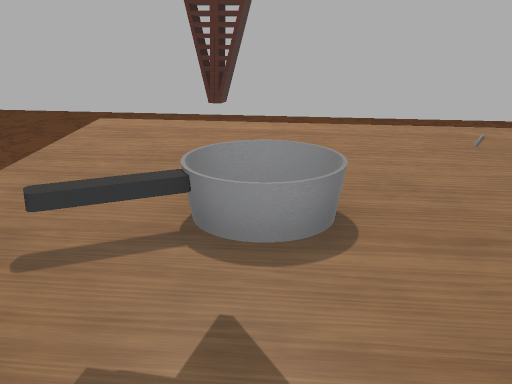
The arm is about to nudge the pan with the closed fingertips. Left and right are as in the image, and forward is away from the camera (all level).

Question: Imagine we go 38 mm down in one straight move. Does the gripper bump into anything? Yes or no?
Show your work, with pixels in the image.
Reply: Path of the gripper's tip: (217, 102) to (218, 157)
Height above the table: 116 mm to 78 mm
Nothing is in the way.
Answer: No
